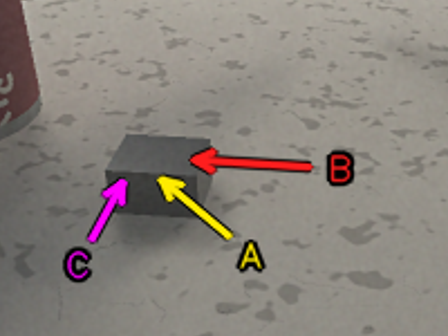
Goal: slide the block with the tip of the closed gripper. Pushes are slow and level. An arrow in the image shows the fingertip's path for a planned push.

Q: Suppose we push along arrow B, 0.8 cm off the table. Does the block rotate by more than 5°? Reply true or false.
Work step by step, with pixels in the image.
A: The push goes from (308, 166) to (194, 160).
In the image, it goes mostly left.
The center of mass is at (162, 175).
The push's line passes above the center of mass.
Pushing left, above the center of mass, turns it counterclockwise.
Answer: true
